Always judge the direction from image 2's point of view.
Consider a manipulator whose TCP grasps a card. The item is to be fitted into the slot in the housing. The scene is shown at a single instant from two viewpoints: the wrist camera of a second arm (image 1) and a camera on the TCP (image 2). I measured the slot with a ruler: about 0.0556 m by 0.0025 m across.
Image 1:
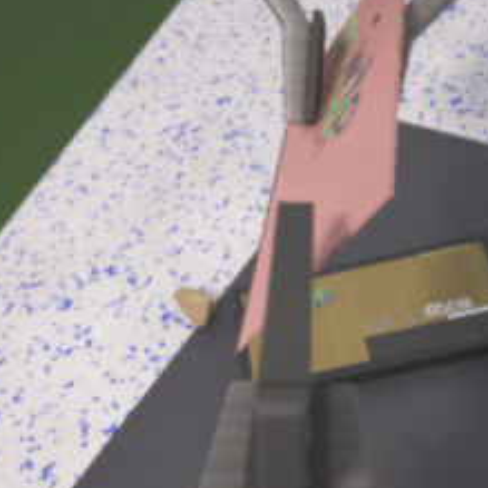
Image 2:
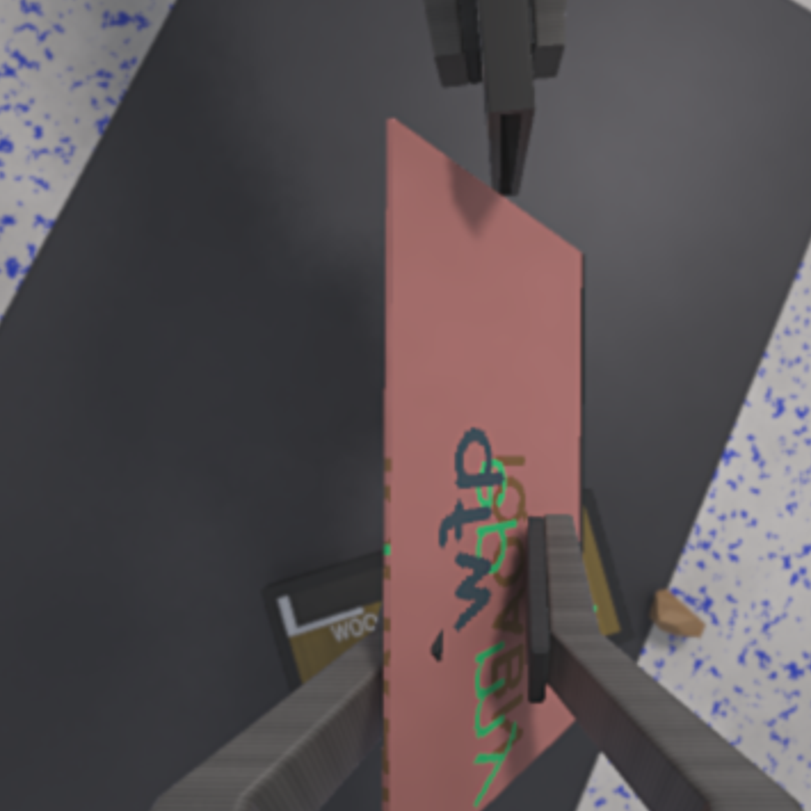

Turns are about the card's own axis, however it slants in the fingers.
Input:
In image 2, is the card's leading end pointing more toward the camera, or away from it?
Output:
Away
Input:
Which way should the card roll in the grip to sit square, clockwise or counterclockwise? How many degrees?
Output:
Clockwise, 30 degrees
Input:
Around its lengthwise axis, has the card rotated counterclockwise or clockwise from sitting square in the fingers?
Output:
Counterclockwise
